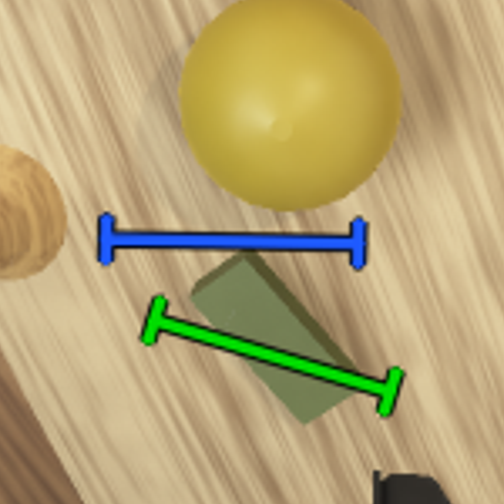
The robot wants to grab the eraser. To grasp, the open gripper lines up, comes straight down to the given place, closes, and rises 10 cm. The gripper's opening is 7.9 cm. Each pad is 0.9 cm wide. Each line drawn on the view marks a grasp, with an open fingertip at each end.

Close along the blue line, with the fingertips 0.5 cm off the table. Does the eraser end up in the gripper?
No.
